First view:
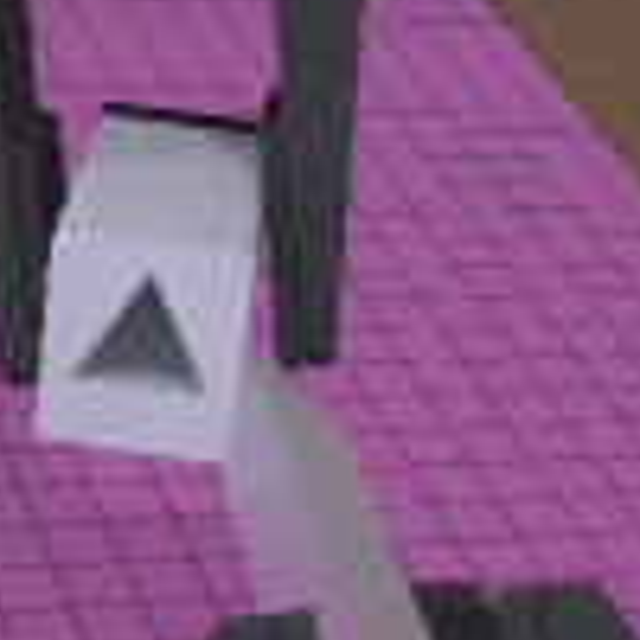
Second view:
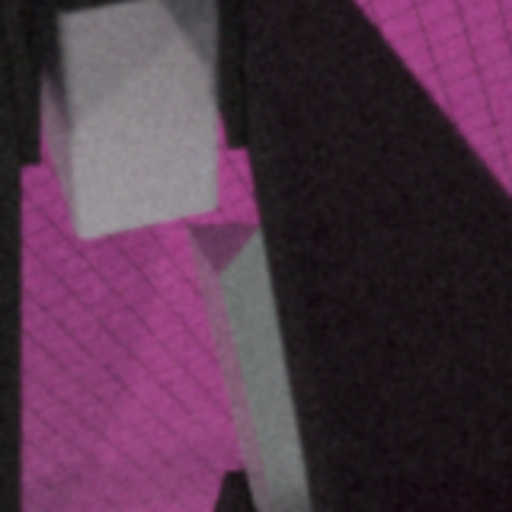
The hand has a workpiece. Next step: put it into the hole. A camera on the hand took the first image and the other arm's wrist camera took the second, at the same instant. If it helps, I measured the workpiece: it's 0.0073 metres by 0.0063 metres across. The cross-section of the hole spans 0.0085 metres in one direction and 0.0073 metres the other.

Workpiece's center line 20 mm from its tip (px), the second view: [253, 375]
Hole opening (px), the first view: [143, 348]
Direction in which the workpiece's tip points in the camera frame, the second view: [-0.24, -0.77, -0.59]
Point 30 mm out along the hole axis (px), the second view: [137, 371]
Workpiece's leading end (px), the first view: [271, 415]
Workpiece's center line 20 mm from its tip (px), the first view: [315, 539]
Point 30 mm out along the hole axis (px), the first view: [92, 556]

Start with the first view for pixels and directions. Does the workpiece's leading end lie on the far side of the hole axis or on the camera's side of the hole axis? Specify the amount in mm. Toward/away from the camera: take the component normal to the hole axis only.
2 mm to the camera's side
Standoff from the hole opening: 11 mm

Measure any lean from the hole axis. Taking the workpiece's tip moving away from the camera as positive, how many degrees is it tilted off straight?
5°

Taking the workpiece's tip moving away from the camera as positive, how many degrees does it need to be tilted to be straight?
-5°

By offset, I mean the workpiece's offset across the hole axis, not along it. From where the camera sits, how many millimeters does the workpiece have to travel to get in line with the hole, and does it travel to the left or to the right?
8 mm, to the left

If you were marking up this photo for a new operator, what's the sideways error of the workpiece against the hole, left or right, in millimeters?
Right, 8 mm

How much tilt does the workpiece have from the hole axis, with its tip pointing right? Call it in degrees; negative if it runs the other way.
-8

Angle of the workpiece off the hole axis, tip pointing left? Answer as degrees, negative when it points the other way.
8

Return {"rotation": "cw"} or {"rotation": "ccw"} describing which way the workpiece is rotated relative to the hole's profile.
{"rotation": "ccw"}
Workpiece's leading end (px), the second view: [222, 241]
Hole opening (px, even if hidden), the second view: [127, 166]
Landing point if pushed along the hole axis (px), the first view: [280, 346]
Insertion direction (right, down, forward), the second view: [-0.08, -0.76, -0.65]
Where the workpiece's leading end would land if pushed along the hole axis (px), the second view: [223, 157]
